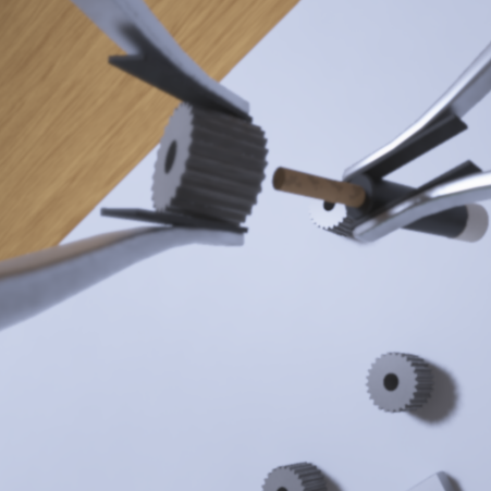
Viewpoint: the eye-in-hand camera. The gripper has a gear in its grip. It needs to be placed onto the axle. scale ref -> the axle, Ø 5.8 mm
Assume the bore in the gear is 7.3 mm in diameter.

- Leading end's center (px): [243, 177]
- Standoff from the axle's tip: 9.4 mm
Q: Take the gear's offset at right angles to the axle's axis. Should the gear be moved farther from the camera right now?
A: Yes
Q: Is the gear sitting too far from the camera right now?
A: No
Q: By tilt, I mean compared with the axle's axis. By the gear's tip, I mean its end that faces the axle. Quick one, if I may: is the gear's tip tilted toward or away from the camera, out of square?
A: Toward
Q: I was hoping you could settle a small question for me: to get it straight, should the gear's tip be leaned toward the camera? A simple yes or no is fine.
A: No
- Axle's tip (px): [278, 178]
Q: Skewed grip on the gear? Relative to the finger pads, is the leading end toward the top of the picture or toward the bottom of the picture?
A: Down
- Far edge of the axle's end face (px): [272, 177]
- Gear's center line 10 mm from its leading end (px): [198, 164]
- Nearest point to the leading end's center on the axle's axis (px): [241, 169]
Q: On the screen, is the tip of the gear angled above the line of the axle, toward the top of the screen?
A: No
